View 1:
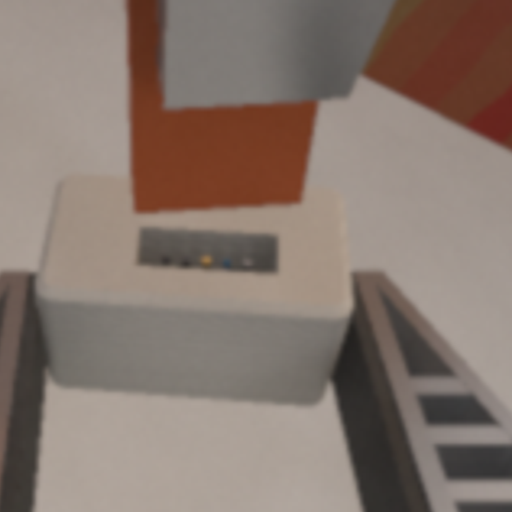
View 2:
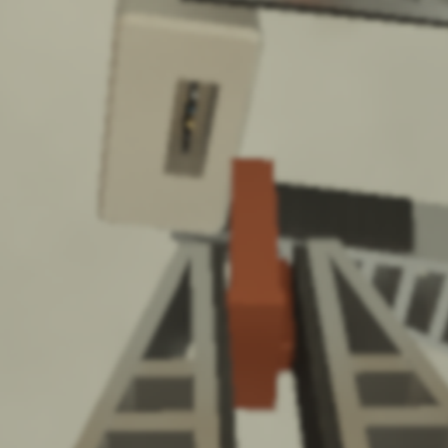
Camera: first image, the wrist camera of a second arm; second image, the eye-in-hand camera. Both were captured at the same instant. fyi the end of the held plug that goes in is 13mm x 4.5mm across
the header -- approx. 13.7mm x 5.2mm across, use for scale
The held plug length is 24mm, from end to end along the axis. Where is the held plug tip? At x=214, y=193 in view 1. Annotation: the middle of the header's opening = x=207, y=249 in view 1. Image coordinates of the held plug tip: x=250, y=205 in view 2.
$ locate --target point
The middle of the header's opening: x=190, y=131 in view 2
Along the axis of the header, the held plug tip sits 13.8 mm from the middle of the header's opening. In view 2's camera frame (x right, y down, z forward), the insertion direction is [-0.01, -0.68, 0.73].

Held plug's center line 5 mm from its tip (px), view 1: x=217, y=141
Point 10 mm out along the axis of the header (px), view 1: x=214, y=172
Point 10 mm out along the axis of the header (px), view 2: x=191, y=178
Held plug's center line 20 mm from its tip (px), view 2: x=252, y=332
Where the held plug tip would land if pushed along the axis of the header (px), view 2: x=243, y=137
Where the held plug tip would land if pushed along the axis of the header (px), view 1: x=204, y=302
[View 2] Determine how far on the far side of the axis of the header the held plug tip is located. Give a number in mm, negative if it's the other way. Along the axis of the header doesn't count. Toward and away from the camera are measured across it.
1
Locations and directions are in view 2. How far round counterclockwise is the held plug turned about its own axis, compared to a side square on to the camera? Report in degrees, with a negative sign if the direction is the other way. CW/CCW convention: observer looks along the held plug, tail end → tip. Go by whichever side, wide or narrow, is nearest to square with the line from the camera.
-3
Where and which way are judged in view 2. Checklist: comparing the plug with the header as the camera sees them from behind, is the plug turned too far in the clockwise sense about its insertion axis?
No
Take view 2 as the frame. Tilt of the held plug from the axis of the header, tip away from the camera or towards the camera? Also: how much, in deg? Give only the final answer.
0°
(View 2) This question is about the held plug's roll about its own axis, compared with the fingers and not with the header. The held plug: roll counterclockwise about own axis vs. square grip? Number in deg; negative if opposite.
0
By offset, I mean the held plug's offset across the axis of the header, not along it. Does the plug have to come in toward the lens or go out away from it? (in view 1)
out
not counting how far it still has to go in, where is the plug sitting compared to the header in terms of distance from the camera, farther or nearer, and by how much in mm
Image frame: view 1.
nearer, 7 mm
